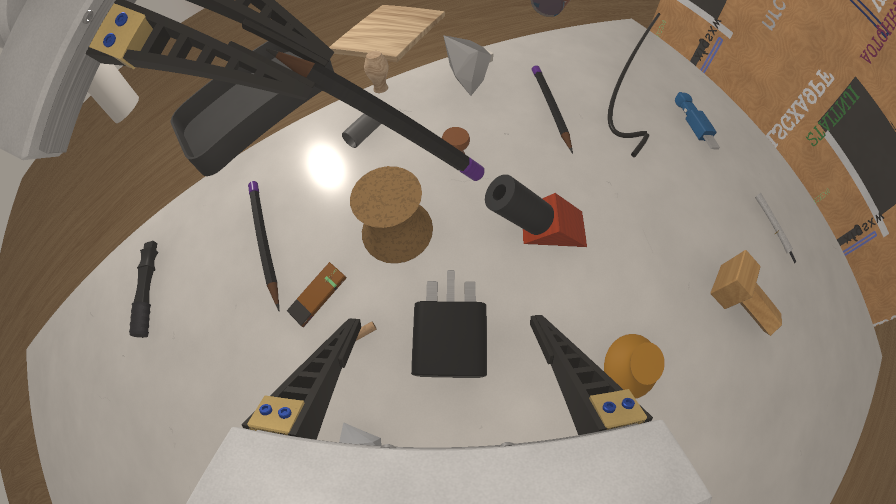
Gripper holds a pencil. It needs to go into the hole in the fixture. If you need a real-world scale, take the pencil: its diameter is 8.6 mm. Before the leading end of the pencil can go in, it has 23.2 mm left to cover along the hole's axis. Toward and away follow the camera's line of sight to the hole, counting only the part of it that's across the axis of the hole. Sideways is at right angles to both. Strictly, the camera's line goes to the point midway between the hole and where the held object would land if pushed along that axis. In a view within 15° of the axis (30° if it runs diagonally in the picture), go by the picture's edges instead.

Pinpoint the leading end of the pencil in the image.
[479, 174]
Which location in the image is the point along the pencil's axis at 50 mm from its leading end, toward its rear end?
[400, 123]
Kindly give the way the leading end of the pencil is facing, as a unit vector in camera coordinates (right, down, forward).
[0.73, 0.31, 0.61]
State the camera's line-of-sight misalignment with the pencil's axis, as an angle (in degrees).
53 degrees
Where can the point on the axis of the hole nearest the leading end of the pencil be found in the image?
[470, 174]
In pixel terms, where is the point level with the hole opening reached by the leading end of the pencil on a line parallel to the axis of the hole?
[508, 193]
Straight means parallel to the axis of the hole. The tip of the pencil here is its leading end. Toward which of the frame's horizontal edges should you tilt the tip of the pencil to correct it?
Toward the top edge
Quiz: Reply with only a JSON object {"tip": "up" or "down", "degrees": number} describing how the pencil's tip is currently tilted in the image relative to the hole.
{"tip": "down", "degrees": 2}
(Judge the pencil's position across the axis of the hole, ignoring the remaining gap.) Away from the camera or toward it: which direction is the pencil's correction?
Away from the camera.
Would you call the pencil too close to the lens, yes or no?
Yes
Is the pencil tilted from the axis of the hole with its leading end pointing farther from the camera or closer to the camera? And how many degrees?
farther, 2 degrees
